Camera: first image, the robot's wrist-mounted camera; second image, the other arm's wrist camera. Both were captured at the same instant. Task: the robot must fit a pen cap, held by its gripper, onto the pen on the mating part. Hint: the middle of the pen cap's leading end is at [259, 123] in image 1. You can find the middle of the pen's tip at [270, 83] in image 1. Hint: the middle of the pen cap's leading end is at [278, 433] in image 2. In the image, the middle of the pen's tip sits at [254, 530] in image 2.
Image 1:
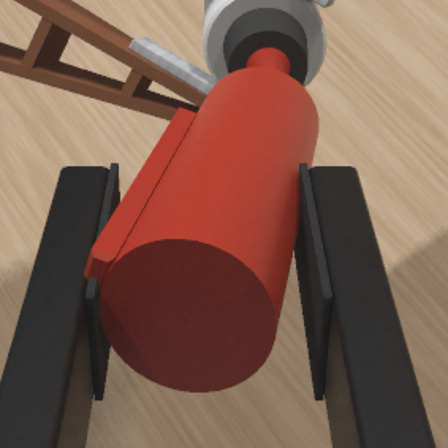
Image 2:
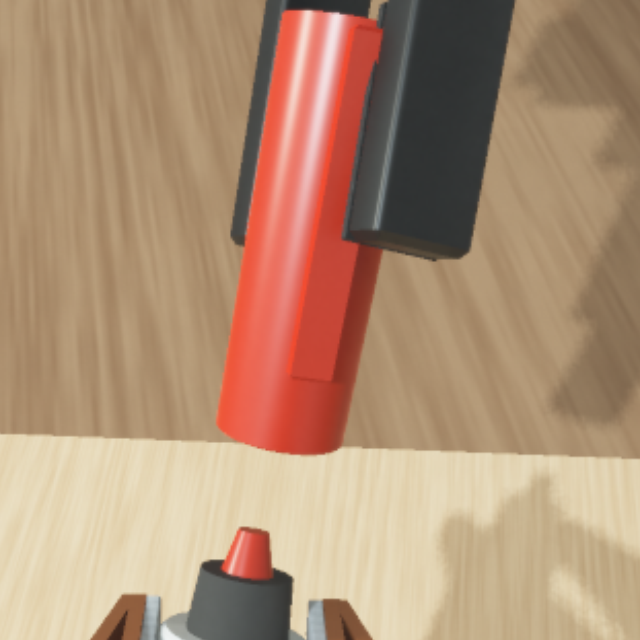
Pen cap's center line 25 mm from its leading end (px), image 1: [232, 195]
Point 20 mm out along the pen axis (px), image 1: [278, 140]
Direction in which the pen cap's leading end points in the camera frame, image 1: [0.19, -0.41, 0.89]
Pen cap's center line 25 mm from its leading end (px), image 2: [312, 253]
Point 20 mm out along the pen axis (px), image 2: [276, 391]
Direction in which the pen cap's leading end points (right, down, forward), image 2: [-0.16, 0.94, 0.31]
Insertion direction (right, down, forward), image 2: [-0.16, 0.98, 0.11]
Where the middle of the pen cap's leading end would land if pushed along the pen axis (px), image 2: [262, 534]
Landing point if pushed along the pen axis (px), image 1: [255, 83]
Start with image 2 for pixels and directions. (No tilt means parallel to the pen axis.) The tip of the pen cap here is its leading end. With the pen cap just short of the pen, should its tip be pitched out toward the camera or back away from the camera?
Out toward the camera
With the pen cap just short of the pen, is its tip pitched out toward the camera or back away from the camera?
Back away from the camera
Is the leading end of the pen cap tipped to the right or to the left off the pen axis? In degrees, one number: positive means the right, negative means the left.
-1.0
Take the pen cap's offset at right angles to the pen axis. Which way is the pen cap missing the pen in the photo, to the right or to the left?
It's missing it to the right.
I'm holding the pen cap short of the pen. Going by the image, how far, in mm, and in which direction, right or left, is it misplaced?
1.2 mm, right
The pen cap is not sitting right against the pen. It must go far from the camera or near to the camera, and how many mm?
Far from the camera, by 2.1 mm.
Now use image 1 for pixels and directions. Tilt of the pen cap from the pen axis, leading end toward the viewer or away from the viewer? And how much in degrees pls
6.8° away
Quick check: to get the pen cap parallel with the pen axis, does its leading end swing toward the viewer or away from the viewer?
Toward
